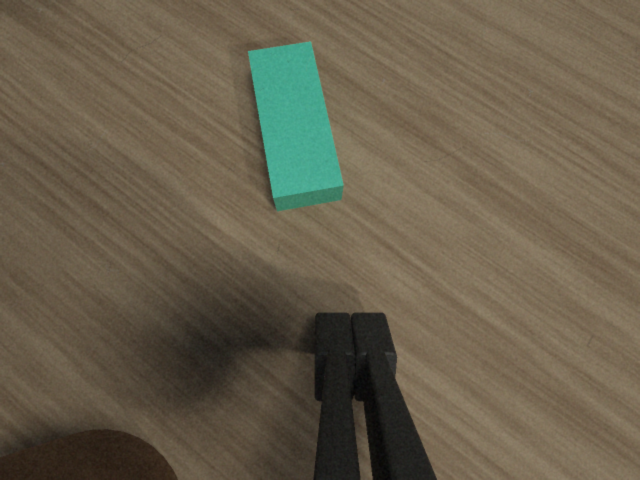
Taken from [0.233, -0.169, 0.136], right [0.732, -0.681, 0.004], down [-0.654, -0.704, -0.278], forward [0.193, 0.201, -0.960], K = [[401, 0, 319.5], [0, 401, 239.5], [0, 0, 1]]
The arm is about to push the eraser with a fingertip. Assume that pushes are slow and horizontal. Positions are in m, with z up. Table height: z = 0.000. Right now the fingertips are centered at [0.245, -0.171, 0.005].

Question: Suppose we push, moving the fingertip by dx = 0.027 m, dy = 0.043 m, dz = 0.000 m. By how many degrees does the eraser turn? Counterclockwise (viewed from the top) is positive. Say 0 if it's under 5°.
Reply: 0

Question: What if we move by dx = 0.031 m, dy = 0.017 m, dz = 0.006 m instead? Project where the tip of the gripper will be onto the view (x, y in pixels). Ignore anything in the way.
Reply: [382, 227]

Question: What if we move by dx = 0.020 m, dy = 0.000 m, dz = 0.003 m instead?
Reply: [395, 288]
